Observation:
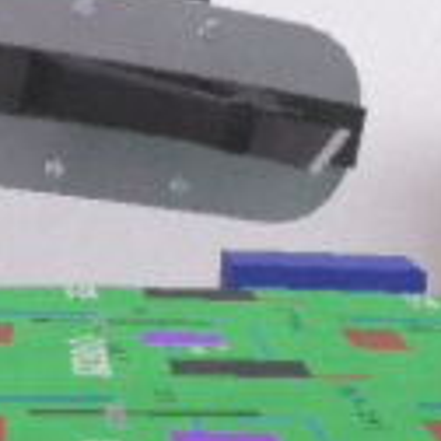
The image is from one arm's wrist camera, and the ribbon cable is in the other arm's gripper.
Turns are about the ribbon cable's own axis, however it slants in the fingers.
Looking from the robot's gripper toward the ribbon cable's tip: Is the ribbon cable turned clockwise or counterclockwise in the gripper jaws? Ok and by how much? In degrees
counterclockwise, 29°

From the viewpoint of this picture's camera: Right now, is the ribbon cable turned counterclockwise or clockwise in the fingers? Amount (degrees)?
clockwise, 29°

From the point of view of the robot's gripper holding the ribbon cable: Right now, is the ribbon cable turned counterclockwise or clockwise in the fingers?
counterclockwise

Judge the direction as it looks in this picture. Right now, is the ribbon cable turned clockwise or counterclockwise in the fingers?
clockwise
